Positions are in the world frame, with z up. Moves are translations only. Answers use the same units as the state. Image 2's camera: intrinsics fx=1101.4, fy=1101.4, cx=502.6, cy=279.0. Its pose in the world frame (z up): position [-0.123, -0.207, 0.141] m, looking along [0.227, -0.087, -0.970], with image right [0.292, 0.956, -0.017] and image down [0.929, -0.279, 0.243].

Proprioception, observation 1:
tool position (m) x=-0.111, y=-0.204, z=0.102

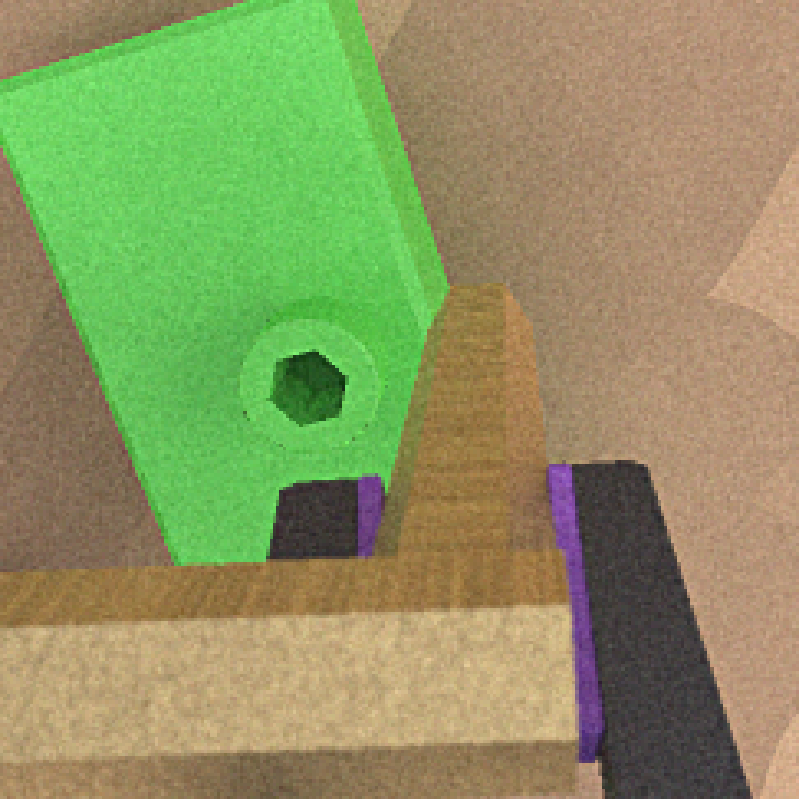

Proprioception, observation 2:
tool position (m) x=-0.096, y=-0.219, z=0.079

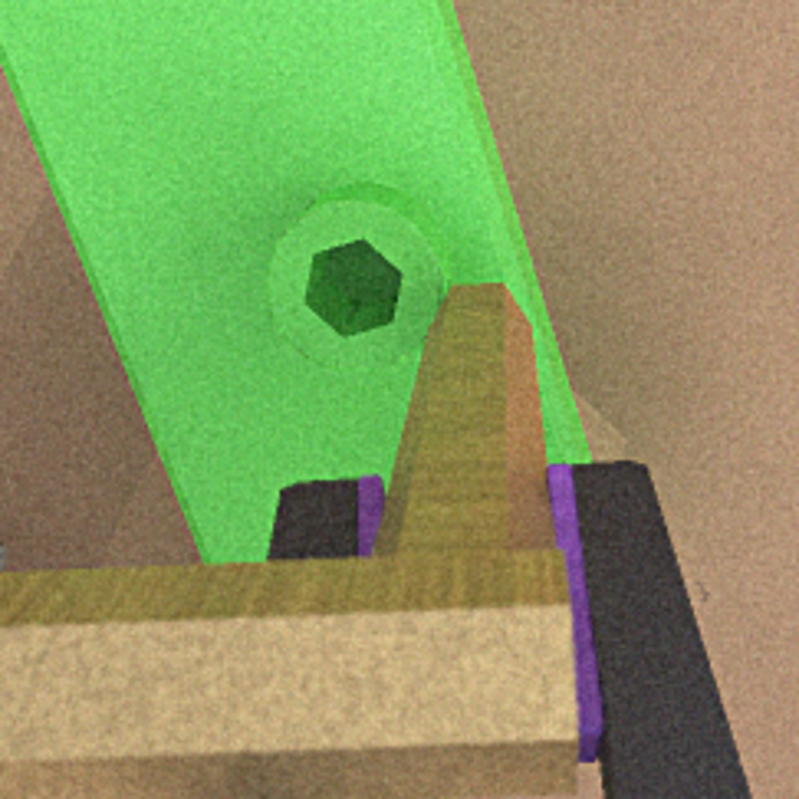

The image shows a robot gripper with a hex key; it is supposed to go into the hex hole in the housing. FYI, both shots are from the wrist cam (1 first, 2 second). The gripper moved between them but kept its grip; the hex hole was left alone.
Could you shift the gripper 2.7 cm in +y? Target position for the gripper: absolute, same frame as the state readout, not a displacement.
x=-0.096, y=-0.192, z=0.079
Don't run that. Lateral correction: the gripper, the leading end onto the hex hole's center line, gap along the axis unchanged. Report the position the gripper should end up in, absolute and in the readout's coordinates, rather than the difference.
x=-0.103, y=-0.230, z=0.079
